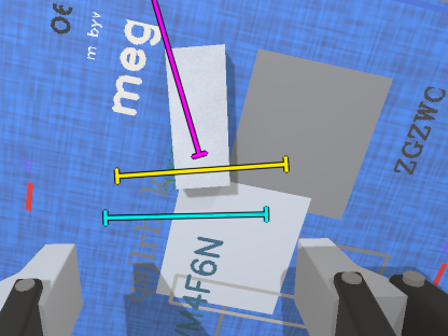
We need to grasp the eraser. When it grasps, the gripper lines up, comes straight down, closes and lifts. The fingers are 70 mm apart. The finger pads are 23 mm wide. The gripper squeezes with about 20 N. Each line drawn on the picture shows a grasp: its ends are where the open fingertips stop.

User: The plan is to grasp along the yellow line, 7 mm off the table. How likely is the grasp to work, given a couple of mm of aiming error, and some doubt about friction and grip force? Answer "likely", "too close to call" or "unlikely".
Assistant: likely
